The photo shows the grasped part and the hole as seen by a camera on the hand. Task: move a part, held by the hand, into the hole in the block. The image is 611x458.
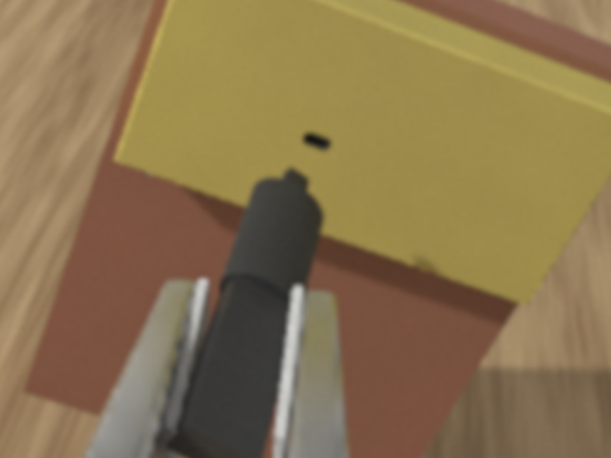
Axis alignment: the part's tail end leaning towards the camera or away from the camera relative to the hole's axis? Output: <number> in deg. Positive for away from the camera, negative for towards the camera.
-1
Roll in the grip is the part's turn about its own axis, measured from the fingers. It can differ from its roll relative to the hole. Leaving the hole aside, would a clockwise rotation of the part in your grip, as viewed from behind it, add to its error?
Yes
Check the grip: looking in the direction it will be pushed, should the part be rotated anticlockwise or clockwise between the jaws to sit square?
It should be rotated anticlockwise between the jaws.
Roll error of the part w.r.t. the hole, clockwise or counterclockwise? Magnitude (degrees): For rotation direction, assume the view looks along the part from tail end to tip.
Hard to tell from this view: probably between 32° clockwise and 2° clockwise. A closer look or another angle would help.
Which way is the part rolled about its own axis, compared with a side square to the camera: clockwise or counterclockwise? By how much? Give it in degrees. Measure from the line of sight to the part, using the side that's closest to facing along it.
Hard to tell from this view: probably between 45° clockwise and 15° clockwise. A closer look or another angle would help.
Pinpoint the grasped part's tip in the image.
x=297, y=176
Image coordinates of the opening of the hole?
x=316, y=141
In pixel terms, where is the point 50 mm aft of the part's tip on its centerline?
x=236, y=380
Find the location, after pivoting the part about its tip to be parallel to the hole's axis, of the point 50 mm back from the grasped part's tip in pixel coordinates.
x=267, y=391
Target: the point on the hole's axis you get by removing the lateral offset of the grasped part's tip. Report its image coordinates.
x=312, y=181
